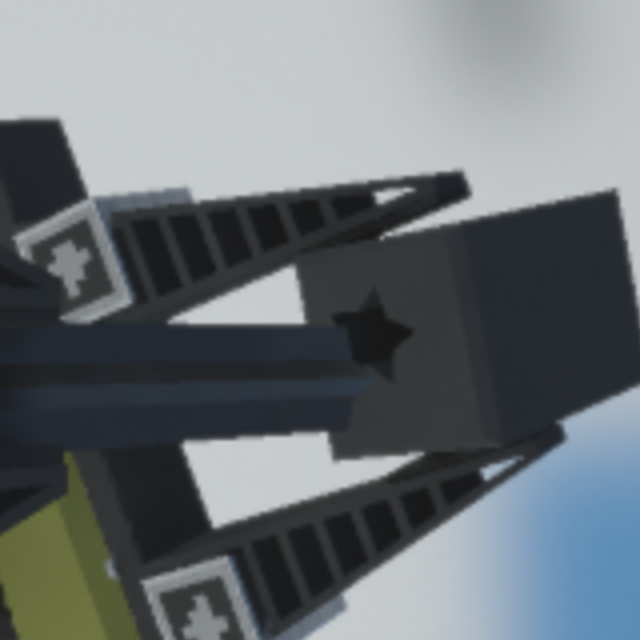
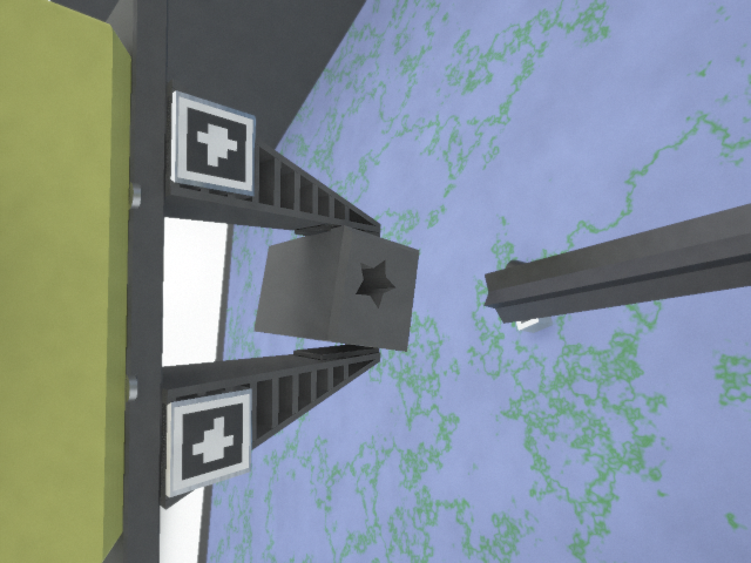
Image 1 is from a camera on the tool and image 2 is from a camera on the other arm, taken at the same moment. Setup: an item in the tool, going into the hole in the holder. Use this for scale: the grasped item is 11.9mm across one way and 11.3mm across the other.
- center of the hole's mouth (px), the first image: (370, 337)
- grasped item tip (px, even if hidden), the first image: (334, 378)
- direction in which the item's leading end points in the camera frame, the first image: [0.71, -0.03, 0.71]
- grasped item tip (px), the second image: (496, 296)
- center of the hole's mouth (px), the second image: (375, 282)
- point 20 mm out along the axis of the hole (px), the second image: (428, 278)
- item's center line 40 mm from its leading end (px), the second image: (712, 250)
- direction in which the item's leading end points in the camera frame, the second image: [-0.62, 0.20, 0.76]
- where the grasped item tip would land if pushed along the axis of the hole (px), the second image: (411, 298)
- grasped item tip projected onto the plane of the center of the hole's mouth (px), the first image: (459, 338)
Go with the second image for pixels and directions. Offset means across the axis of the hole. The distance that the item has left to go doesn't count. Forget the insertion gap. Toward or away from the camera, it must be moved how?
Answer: Toward the camera
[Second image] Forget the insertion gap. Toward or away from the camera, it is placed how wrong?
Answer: Too far away from the camera
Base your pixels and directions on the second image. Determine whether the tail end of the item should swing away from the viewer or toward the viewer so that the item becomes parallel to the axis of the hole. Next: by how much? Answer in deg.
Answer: toward, 2 degrees
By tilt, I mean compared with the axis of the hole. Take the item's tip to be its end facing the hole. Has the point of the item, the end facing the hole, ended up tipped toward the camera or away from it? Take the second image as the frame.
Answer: Toward the camera
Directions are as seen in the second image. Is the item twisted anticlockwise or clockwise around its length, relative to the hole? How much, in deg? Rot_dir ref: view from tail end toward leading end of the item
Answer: clockwise, 5 degrees
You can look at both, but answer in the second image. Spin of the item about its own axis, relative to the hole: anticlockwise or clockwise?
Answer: clockwise
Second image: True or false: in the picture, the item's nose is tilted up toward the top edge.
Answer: False
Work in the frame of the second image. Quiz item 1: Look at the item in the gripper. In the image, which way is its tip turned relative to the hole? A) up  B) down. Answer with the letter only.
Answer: B
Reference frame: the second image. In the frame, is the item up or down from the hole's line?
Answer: It's down from the line in the frame.
